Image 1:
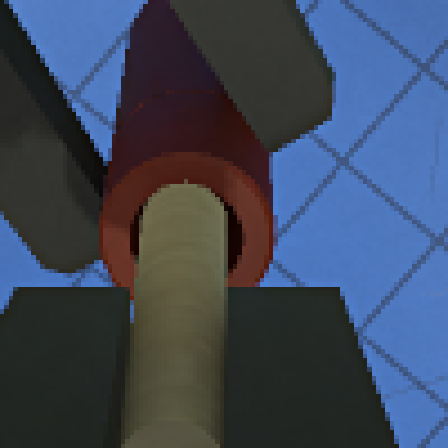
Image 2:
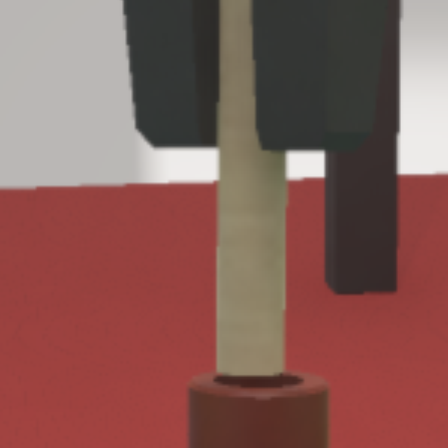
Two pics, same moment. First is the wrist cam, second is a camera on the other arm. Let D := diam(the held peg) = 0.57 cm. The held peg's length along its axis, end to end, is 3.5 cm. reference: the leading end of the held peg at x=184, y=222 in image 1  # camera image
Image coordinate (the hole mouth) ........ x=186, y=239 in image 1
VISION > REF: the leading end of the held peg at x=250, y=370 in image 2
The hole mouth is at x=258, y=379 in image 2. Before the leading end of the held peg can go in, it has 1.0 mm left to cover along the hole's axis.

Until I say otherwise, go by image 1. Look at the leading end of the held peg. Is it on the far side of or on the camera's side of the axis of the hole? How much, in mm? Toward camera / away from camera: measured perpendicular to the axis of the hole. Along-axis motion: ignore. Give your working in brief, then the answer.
Image 1: leading end at x=184, y=222, hole at x=186, y=239
Image 2: leading end at x=250, y=370, hole at x=258, y=379
Let g be the gap along the axis, d the offset away from image 1's camera, and s the offset to the right in image 1
s ≈ -0.2 mm
In image 1 it looks -1.1 mm out along the axis: 0.37 g + 0.93 d = -1.1
In image 2 it looks 0.8 mm out along the axis: 0.98 g + 0.14 d + 0.1 s = 0.8
Solving: g = 1.1 mm, d = -1.6 mm
Final answer: Camera's side, 1.6 mm
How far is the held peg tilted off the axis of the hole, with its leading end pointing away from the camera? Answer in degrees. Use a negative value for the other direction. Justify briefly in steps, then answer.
Leading end at x=184, y=222
30 mm back along its center line: x=173, y=428
If it were straight, that would be at x=173, y=428
The difference has a component of 0.0 px away from the camera
At about 17.45 px/mm, that's 0.0 / 17.45 = 0.0 mm
Its tail end leans asin(0.0 / 30) = 0° that way
Final answer: 0
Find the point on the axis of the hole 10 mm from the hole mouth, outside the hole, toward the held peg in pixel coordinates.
x=183, y=298
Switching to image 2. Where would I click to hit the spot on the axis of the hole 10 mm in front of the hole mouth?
x=260, y=262
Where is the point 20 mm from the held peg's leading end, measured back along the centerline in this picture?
x=253, y=130
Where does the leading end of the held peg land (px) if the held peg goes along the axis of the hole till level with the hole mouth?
x=249, y=382
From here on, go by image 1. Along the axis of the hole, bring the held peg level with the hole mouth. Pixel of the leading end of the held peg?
x=184, y=217
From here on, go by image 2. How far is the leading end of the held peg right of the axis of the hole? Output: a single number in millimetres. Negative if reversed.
-0.8
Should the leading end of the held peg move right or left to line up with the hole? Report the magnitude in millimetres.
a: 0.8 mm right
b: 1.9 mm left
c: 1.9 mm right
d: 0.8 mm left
a
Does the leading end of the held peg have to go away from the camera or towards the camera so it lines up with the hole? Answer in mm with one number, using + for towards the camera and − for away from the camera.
-1.4
